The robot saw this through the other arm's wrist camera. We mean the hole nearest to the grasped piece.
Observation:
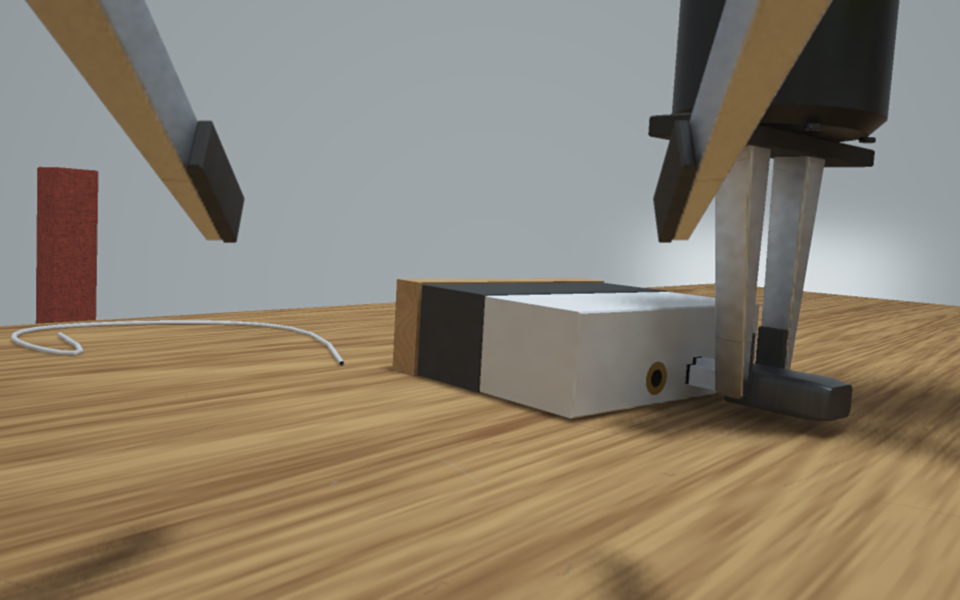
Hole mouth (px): (696, 372)
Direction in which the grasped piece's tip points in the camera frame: [-0.66, -0.10, 0.74]
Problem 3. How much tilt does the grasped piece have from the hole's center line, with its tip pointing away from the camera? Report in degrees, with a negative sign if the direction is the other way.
0
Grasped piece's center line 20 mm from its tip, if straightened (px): (751, 384)
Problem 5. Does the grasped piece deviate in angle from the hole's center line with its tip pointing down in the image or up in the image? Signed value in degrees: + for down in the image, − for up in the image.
0
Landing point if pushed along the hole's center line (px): (696, 372)
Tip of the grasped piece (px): (699, 373)
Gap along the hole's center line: 1.2 mm
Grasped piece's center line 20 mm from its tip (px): (751, 384)
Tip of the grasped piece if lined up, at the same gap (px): (698, 373)
